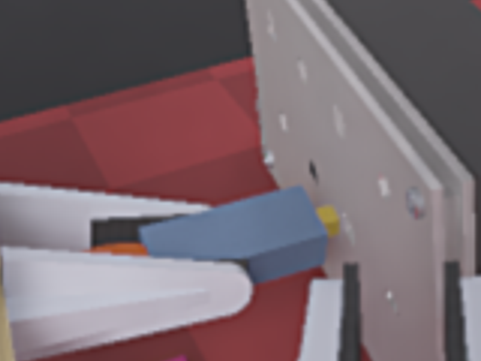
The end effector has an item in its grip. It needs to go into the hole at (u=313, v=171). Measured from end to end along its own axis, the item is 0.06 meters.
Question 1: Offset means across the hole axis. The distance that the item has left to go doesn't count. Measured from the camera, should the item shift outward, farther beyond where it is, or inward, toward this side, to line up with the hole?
Outward
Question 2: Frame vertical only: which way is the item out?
Toward the bottom
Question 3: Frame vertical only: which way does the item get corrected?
Toward the top
